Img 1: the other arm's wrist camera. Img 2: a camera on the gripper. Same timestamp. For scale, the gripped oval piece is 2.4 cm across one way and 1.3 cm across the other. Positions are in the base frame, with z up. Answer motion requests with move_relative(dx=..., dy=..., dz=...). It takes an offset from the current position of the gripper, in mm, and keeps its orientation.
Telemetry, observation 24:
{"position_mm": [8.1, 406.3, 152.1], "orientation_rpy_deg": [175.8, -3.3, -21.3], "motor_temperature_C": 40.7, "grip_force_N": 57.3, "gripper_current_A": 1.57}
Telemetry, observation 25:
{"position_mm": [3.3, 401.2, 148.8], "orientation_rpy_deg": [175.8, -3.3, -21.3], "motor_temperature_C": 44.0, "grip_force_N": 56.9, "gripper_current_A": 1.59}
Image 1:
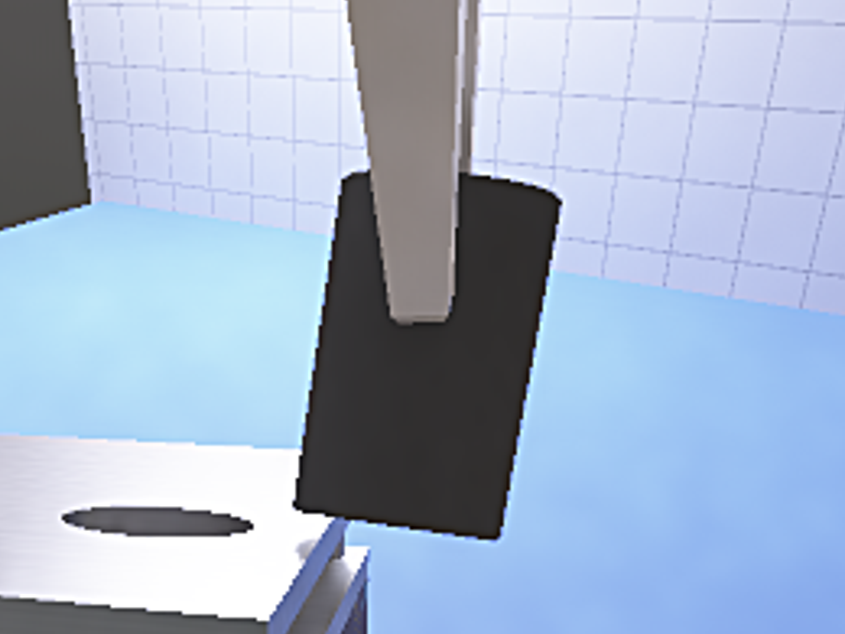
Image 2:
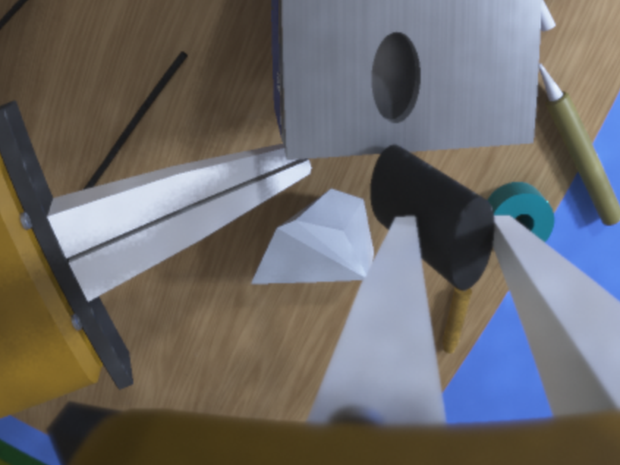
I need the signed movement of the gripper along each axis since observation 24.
[-4.8, -5.1, -3.3]
